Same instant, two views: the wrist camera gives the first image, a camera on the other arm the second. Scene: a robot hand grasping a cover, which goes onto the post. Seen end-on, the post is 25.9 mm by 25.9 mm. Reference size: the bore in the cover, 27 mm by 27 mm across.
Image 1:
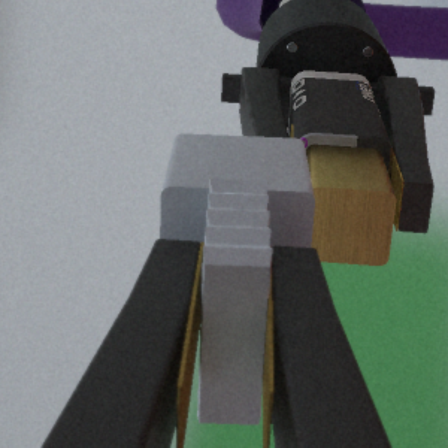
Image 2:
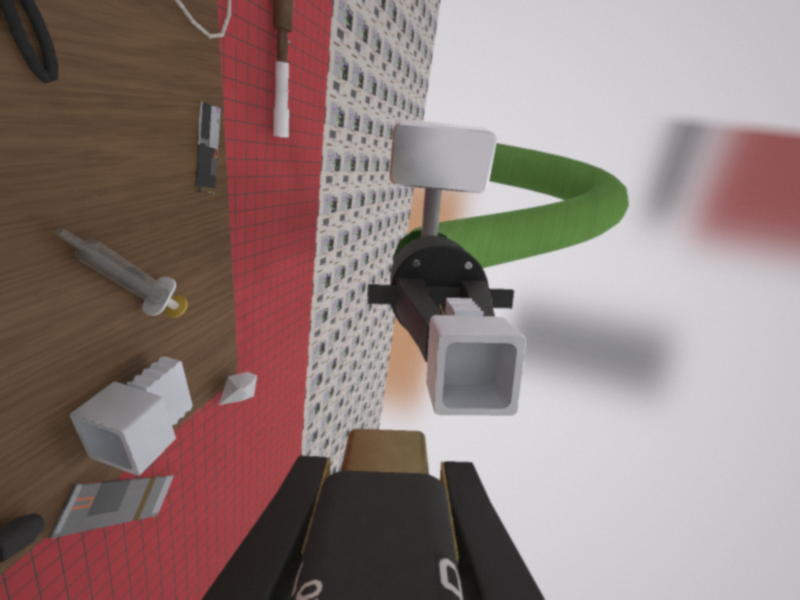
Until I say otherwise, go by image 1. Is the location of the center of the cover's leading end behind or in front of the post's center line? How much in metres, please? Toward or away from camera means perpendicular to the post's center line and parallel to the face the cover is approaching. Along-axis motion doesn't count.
0.0267 m in front

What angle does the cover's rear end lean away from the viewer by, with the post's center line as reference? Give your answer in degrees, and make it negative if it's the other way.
0.3

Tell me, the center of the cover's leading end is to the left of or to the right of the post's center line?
Left

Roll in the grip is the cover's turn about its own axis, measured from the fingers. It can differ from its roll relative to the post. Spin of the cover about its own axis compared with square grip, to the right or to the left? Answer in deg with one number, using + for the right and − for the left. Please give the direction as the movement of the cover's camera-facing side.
0.0

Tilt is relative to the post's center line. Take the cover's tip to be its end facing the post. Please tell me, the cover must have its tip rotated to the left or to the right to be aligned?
To the right.

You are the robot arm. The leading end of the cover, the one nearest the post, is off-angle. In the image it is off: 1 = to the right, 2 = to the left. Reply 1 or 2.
2

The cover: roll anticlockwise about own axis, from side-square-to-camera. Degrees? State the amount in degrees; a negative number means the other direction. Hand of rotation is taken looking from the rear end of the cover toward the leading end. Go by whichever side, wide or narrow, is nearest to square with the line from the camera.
-1.4
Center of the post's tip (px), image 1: (349, 227)
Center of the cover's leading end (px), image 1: (236, 193)
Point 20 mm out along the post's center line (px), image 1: (357, 271)
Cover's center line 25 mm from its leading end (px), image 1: (235, 256)
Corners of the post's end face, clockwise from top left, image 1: (310, 186), (397, 192), (388, 266), (303, 260)
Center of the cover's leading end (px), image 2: (479, 376)
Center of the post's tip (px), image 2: (385, 463)
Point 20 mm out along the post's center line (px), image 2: (387, 431)
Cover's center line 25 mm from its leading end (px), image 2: (465, 352)
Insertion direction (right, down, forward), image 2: [0.00, 0.24, -0.97]
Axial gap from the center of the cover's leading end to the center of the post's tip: 0.0229 m
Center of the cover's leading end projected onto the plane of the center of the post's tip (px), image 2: (492, 405)
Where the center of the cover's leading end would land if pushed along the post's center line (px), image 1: (241, 150)

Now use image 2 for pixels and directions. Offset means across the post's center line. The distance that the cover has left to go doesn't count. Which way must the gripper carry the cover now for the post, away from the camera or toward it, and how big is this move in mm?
Away from the camera, 15.8 mm.

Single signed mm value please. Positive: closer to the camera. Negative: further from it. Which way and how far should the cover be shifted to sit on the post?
-15.8
